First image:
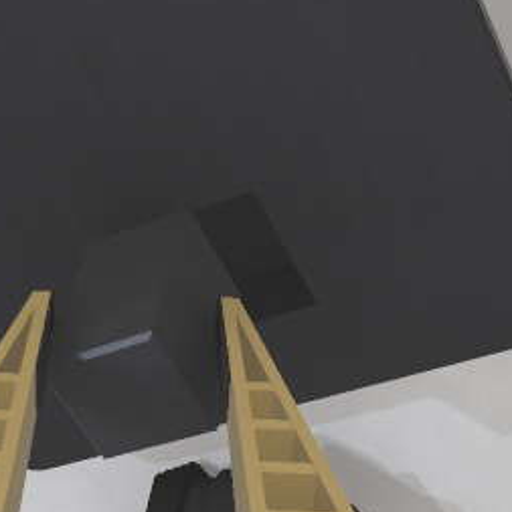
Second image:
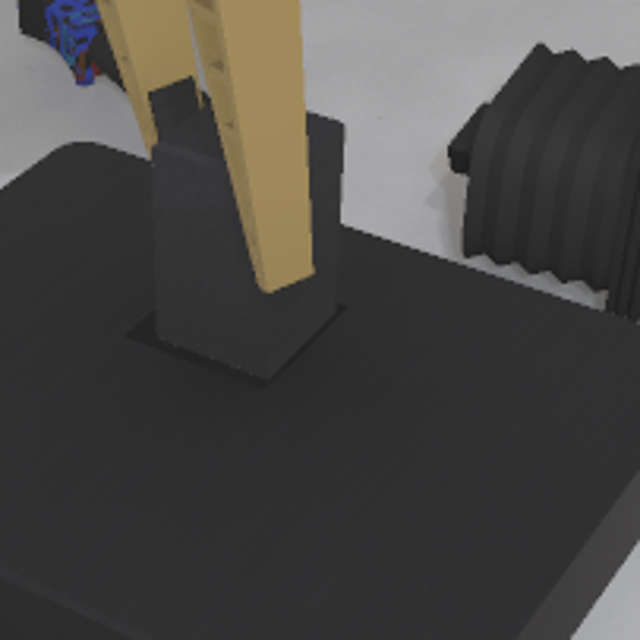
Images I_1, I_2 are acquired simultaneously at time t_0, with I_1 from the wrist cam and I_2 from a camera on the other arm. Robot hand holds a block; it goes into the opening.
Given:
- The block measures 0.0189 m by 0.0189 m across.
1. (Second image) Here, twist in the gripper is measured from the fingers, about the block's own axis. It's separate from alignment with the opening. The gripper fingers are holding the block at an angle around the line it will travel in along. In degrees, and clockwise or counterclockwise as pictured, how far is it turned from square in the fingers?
31 degrees, counterclockwise
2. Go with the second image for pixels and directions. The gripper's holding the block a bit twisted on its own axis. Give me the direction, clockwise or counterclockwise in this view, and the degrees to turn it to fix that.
Clockwise, 31°
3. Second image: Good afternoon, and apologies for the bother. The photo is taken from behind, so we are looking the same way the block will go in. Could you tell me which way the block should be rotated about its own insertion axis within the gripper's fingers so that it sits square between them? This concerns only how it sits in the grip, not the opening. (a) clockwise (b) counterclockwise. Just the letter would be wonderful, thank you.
a
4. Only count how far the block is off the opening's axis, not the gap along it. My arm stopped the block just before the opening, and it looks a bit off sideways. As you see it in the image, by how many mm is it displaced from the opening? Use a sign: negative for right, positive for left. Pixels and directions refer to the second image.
-1.5 mm
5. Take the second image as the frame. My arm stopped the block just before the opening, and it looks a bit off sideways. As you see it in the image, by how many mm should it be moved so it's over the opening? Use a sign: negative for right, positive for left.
+1.5 mm
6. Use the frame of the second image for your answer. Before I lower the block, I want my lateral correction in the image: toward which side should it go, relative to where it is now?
The left.
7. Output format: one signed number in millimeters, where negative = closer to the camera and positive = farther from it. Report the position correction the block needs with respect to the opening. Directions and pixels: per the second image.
9.0
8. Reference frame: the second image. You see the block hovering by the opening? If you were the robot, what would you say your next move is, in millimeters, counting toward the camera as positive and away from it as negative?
-9.0 mm
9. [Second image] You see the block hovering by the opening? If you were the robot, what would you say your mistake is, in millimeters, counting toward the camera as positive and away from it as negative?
+9.0 mm
